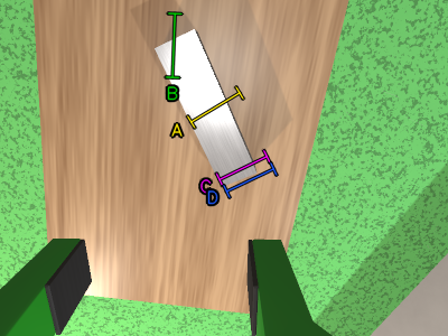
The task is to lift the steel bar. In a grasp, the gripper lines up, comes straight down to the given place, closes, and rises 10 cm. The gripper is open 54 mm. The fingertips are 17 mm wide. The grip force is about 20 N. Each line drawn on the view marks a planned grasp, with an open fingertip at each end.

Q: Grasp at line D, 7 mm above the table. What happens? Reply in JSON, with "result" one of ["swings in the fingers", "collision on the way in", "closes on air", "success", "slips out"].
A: {"result": "closes on air"}
